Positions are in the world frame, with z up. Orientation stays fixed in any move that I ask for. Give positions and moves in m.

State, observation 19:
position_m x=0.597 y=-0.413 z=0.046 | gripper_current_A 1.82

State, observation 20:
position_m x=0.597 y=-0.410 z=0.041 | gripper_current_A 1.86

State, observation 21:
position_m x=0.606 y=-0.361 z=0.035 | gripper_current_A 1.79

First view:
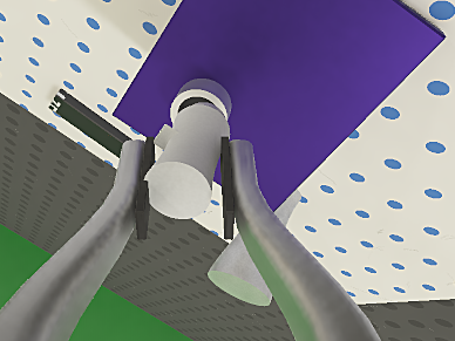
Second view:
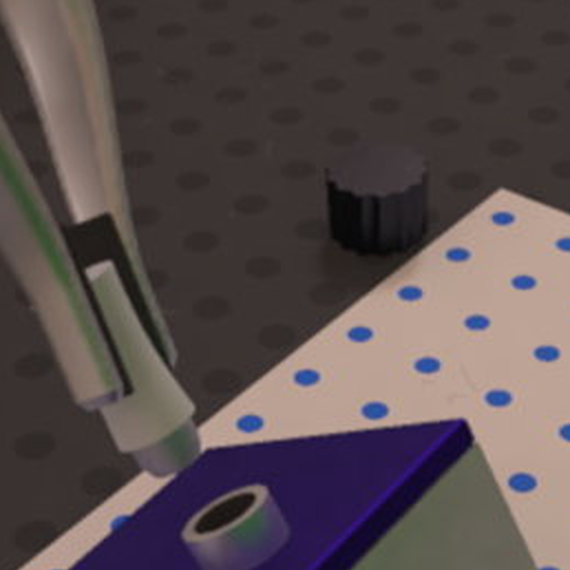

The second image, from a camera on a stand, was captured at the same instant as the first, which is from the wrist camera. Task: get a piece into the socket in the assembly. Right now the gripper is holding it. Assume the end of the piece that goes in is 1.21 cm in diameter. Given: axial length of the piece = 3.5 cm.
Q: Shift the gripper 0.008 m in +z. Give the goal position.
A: x=0.606 y=-0.361 z=0.043
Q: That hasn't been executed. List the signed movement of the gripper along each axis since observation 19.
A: x=0.009 y=0.052 z=-0.011
